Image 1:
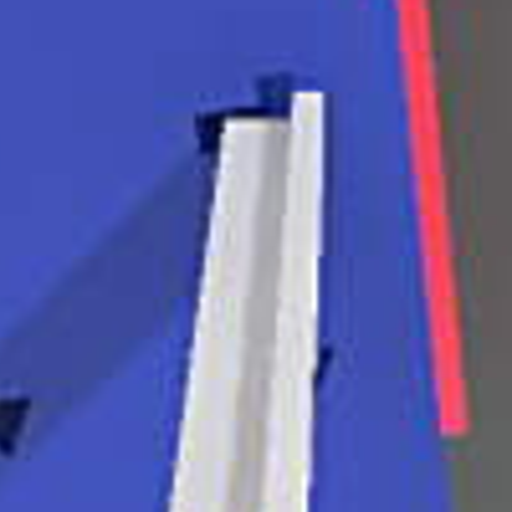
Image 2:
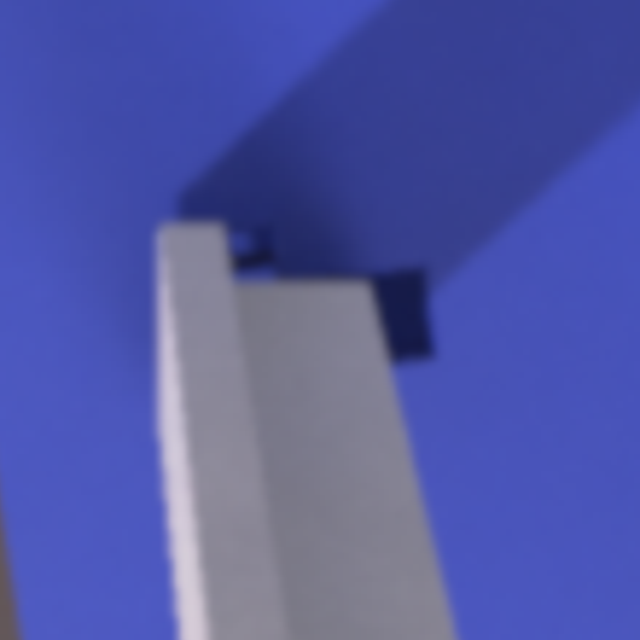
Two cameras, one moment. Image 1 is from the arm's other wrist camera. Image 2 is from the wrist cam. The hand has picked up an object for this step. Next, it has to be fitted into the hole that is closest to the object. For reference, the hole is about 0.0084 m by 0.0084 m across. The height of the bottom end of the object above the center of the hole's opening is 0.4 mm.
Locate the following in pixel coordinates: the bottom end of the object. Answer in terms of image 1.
[274, 136]
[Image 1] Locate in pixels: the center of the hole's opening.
[247, 129]
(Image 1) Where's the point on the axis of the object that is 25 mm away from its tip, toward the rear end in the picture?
[261, 275]
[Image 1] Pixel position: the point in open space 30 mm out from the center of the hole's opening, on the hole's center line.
[250, 305]
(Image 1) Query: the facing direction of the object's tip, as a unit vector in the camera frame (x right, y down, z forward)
[0.09, -0.62, 0.78]
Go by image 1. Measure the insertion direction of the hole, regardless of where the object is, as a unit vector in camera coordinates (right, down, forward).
[0.03, -0.63, 0.78]
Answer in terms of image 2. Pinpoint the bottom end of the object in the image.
[263, 317]
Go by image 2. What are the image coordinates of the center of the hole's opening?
[320, 327]
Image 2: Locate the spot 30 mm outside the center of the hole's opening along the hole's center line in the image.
[335, 630]
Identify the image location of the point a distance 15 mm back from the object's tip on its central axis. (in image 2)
[288, 460]
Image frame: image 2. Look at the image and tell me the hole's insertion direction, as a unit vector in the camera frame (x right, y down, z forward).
[-0.02, -0.33, 0.94]
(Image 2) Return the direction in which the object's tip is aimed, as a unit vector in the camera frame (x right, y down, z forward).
[-0.08, -0.35, 0.94]
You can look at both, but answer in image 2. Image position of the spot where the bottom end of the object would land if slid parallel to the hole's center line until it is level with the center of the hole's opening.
[263, 313]
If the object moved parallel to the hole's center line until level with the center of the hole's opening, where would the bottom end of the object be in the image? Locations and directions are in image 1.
[274, 135]
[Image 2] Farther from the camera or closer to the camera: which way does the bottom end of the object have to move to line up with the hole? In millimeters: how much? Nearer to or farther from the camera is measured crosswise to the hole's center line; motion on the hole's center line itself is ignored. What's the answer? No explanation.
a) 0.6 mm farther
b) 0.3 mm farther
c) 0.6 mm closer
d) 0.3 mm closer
a
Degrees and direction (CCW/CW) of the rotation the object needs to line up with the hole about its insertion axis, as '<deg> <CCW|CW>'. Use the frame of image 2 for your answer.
8.2 CCW
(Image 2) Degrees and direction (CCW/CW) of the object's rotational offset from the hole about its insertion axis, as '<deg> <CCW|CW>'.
8.2 CW
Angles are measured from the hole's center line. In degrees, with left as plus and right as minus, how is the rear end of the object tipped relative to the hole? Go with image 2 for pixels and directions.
-3.1°
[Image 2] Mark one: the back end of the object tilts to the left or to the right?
right
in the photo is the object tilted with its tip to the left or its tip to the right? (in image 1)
right
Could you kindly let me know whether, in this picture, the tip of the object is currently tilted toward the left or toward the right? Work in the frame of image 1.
The tip is tilted toward the right.
